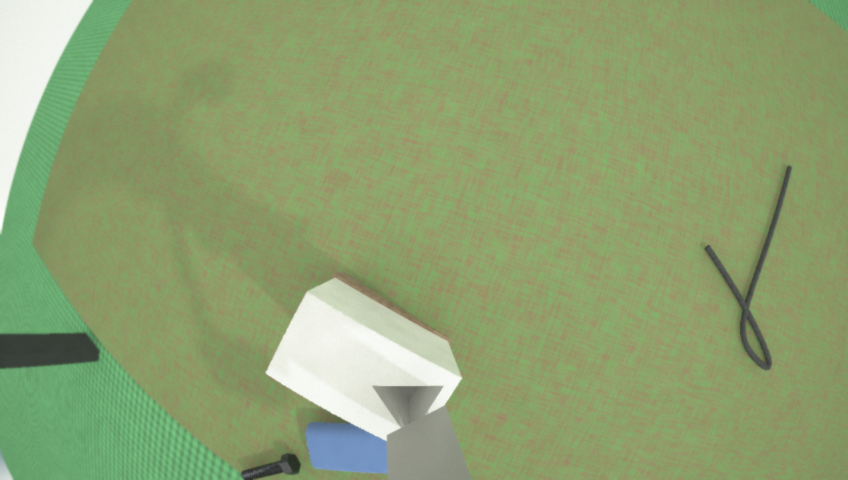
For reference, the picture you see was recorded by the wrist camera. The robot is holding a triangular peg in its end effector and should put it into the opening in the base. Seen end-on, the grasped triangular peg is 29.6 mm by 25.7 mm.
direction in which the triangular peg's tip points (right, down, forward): [-0.10, -0.04, 0.99]
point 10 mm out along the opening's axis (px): [408, 414]
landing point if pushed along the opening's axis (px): [424, 421]
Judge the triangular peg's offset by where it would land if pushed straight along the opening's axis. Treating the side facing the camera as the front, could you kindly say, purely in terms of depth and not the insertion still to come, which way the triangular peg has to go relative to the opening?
Toward the front
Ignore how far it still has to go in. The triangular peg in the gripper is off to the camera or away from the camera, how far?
Away from the camera, 10 mm.
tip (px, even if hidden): [424, 432]
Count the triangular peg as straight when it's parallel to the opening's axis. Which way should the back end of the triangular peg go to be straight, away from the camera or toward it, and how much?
Toward the camera, 3 degrees.
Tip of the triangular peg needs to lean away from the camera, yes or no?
Yes
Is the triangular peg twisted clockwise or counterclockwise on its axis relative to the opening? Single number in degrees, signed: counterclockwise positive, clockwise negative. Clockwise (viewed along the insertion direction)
+30
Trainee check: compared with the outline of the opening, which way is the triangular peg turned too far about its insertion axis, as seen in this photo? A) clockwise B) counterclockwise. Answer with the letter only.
B
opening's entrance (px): [408, 404]
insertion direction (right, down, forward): [-0.04, 0.00, 1.00]
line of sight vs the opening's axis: 26 deg
